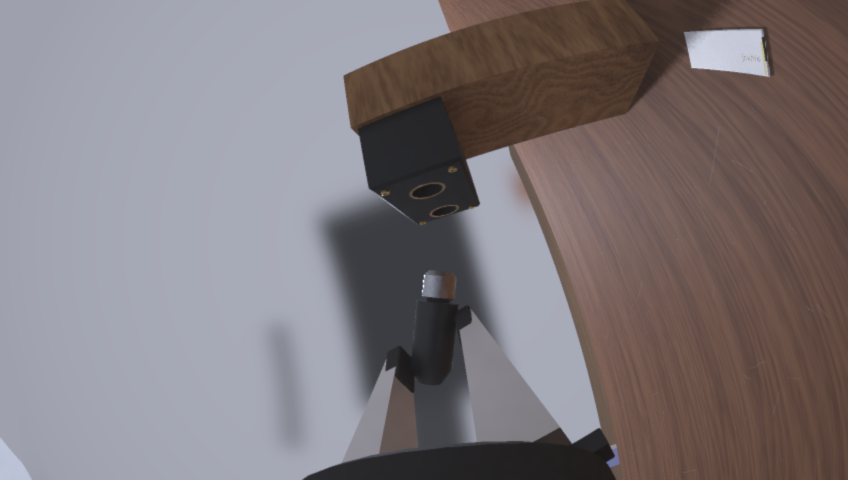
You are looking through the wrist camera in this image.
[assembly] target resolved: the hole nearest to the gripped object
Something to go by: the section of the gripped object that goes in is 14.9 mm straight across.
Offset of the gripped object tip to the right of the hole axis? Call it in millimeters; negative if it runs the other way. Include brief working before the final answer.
Tip at (440, 271), hole at (427, 190)
Gap along the axis ≈ 40.3 mm
Pushed straight in, it lands at (420, 191)
Its miss has a component of 6.6 px to the left
Scale that way ≈ 2.04 px/mm
Offset = 6.6 / 2.04 = 3.2 mm
Final answer: -3.2

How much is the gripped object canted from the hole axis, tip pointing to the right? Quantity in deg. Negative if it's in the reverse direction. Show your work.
Tip at (440, 271)
50 mm back along its center line: (430, 377)
If it were straight, that would be at (466, 377)
The difference has a component of 36.3 px to the left
At about 2.19 px/mm, that's 36.3 / 2.19 = 16.6 mm
Its rear end leans asin(16.6 / 50) = 19° that way, so its tip points to the right
Final answer: 19

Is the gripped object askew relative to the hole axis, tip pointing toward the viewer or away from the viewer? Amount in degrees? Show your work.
If it were straight, the gripped object would be seen about 82° from end-on
It's seen about 88° from end-on
Its rear end leans 88 - 82 = 6° away from the viewer, so its tip points toward the viewer
Final answer: 6° toward

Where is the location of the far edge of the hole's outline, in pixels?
(428, 196)

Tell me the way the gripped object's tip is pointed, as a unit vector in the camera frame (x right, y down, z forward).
[0.10, -0.99, 0.13]
